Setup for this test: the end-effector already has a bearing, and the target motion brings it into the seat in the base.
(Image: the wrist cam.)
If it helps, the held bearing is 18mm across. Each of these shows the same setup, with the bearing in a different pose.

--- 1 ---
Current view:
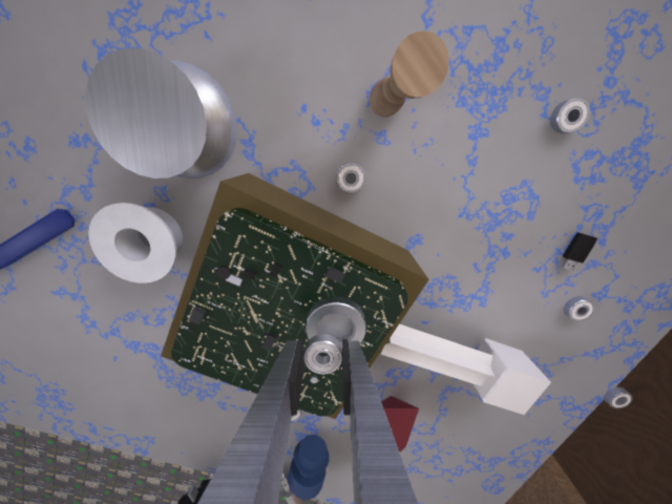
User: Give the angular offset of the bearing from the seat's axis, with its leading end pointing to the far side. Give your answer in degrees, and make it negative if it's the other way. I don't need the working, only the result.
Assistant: +3

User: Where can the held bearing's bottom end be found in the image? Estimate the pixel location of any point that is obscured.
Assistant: (323, 350)

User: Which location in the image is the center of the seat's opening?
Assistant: (336, 329)

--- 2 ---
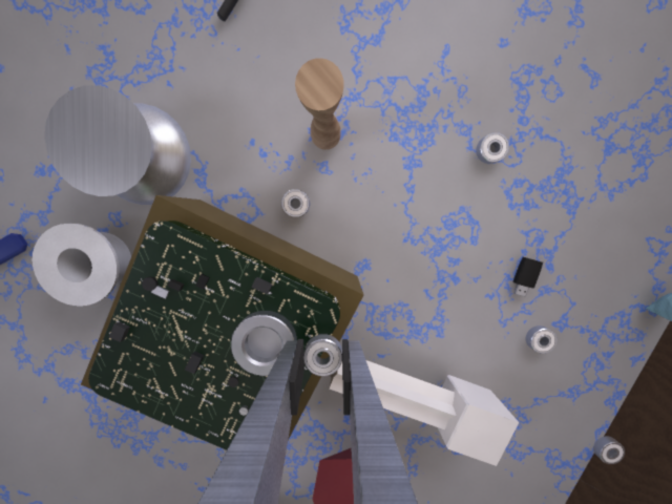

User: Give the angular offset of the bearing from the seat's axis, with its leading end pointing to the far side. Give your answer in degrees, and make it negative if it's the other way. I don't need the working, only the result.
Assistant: 0

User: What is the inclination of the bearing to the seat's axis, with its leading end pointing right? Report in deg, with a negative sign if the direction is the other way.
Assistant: 0

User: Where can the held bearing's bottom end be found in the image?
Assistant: (323, 351)

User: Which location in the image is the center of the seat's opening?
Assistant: (262, 346)

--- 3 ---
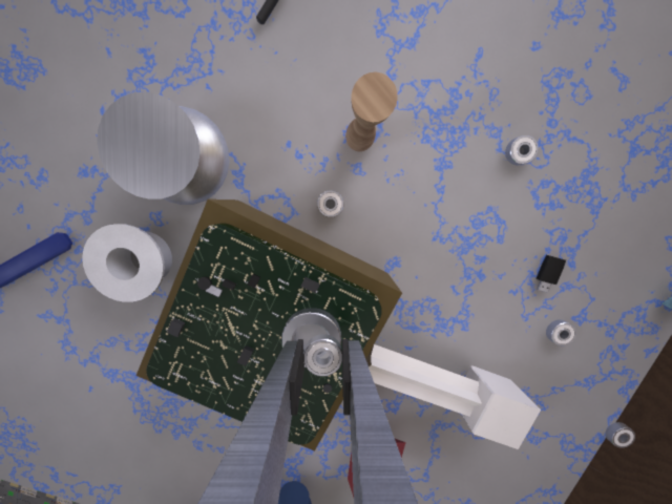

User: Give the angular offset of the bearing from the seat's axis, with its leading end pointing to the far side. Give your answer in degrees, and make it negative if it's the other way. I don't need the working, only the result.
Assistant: +3

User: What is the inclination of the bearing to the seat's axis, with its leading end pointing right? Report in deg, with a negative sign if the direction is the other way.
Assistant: -2

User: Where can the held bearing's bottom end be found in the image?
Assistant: (323, 352)

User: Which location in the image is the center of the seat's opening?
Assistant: (311, 341)

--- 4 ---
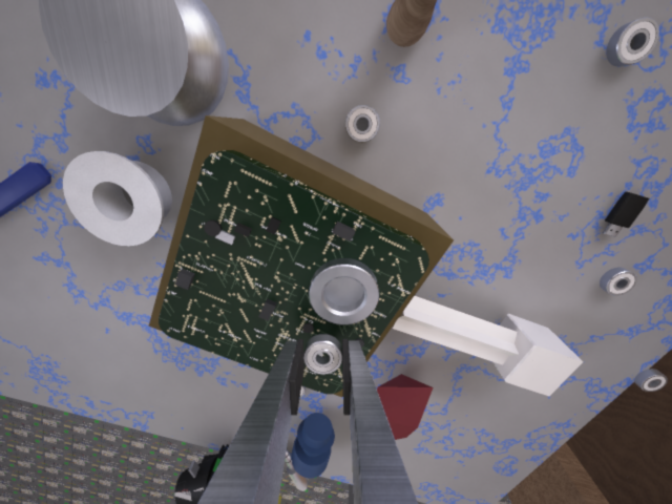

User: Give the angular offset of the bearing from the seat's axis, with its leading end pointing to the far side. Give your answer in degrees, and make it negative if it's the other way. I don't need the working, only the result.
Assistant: +7

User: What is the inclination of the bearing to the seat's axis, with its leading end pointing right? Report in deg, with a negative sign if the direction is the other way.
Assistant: -1

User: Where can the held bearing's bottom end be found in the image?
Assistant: (323, 350)

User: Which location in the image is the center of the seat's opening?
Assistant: (344, 296)

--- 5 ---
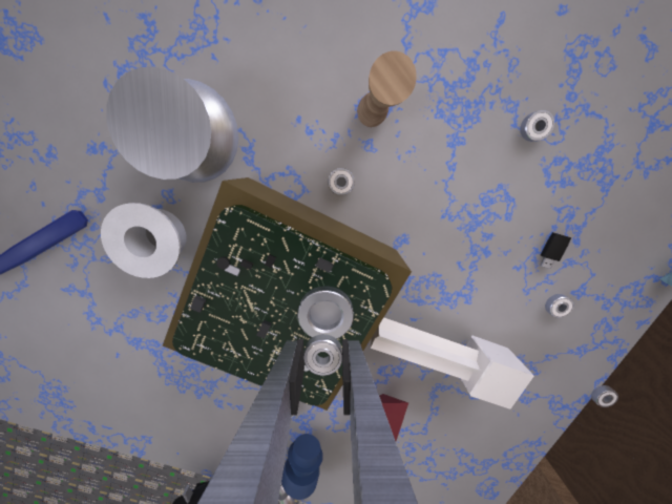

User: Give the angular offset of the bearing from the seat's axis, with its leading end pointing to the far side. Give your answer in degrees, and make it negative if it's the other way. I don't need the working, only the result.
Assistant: +6

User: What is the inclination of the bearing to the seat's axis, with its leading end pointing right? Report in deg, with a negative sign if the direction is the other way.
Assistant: 0

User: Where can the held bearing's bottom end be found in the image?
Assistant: (323, 351)

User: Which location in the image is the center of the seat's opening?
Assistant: (325, 316)

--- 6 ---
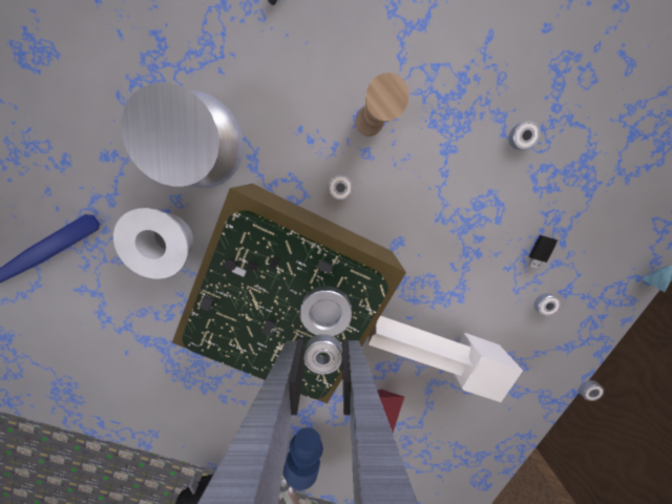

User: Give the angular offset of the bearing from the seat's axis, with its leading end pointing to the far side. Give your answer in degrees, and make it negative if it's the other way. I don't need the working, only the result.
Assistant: 0

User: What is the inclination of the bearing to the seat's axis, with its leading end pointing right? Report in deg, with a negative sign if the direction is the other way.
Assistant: 0

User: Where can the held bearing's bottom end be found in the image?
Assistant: (323, 350)

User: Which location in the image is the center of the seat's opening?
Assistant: (325, 314)
